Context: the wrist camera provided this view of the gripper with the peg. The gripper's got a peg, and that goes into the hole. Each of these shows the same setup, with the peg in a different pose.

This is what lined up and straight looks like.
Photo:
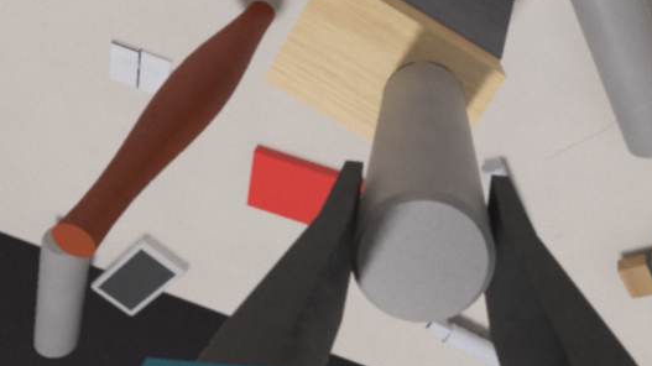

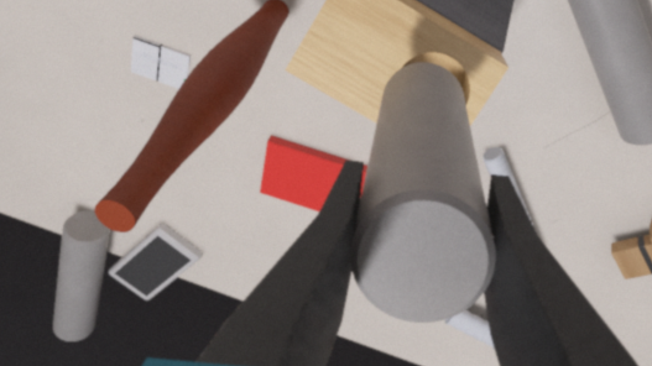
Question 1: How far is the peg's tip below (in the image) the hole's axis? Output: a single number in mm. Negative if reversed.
-2
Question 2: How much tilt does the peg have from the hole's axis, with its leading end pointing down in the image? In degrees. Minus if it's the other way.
0
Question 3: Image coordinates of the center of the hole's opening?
(432, 89)
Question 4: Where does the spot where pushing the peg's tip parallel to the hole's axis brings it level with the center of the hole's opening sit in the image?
(422, 84)

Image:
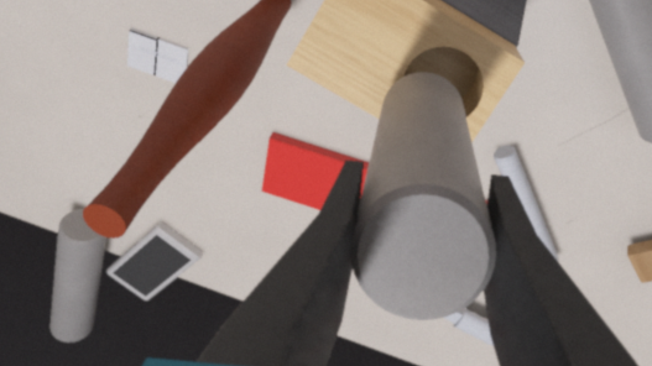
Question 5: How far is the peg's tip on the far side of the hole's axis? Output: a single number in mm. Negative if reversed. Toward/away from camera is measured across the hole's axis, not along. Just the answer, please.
+7
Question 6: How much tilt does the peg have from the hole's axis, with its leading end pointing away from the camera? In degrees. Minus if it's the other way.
+3
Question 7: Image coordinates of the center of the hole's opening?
(442, 86)
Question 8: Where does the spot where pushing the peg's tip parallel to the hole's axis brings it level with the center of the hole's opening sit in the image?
(422, 105)

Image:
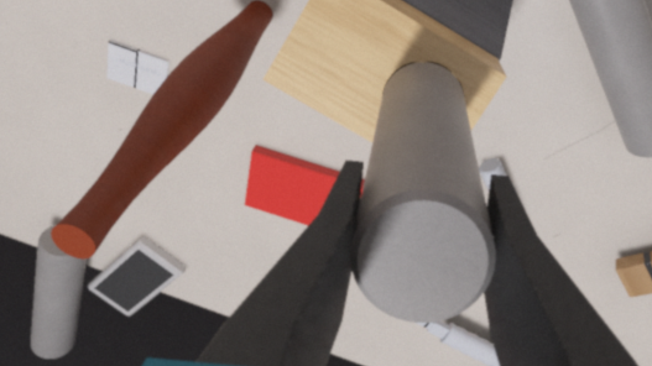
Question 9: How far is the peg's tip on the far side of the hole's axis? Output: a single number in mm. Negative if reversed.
0
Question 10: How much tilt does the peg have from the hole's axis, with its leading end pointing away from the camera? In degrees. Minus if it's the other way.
0
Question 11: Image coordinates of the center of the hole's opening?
(423, 100)
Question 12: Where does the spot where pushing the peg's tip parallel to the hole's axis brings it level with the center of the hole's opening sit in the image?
(423, 101)

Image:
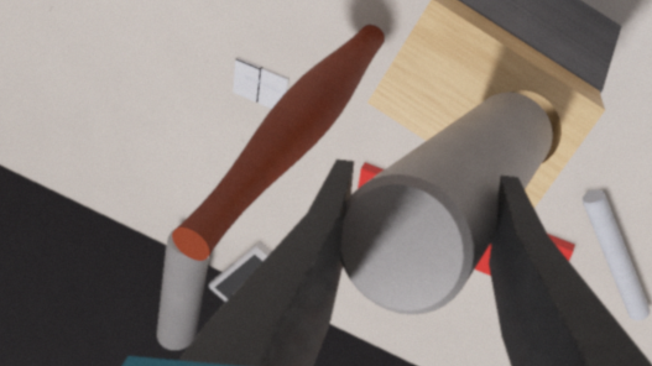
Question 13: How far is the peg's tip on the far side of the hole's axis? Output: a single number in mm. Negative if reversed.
-1
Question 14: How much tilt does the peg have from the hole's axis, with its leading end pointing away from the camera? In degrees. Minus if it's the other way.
+4
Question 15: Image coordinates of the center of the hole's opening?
(520, 130)
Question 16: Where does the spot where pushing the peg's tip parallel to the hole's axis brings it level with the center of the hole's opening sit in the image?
(512, 127)

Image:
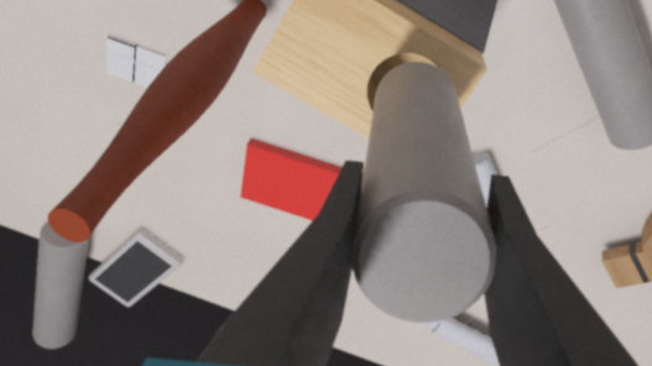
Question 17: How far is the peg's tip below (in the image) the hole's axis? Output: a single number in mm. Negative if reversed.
0
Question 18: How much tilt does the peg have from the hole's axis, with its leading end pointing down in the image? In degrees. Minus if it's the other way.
0
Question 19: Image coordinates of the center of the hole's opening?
(406, 92)
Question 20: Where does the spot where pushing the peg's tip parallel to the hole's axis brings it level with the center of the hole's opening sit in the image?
(416, 93)

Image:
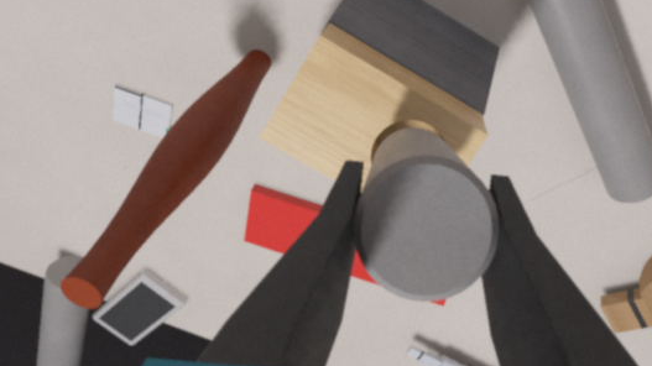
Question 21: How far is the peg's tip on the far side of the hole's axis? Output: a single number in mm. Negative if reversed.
-1
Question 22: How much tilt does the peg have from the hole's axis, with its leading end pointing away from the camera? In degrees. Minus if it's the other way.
+14
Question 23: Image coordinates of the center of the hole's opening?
(409, 157)
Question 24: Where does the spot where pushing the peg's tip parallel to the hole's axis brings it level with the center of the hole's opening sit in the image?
(414, 154)

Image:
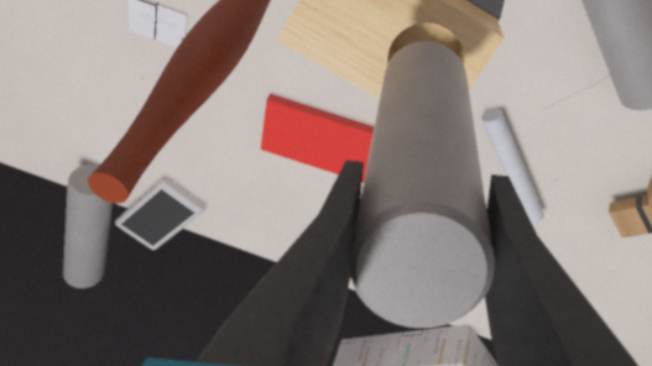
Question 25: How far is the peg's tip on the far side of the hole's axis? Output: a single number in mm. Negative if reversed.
0
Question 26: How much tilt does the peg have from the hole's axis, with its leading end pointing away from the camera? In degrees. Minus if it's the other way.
0
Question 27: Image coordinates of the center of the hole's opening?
(425, 60)
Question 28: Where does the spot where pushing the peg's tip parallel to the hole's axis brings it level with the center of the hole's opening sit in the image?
(425, 60)
